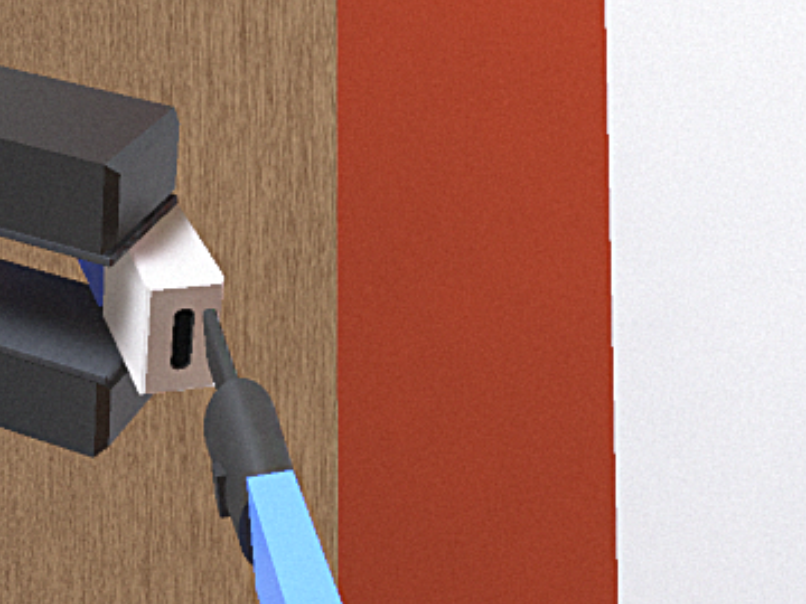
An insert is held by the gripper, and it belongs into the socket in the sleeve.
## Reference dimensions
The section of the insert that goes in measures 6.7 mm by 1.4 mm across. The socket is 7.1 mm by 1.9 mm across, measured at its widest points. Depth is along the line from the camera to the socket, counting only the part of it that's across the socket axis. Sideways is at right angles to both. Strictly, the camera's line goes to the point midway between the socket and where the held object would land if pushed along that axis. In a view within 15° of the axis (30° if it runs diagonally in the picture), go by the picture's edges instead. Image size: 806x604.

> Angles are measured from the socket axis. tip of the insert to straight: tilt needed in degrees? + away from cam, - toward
-4°
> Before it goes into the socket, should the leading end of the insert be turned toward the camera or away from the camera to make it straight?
toward
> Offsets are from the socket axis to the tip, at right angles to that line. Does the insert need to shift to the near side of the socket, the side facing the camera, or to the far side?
far
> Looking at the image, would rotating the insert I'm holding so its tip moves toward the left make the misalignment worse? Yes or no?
No
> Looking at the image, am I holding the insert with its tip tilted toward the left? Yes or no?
No
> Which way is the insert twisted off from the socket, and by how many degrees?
Counterclockwise, 9°
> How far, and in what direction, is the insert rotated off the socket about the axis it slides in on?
9 degrees counterclockwise
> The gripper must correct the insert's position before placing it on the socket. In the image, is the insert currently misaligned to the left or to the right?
To the right
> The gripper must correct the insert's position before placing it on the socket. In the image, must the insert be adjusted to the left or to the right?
To the left
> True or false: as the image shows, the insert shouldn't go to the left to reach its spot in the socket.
False
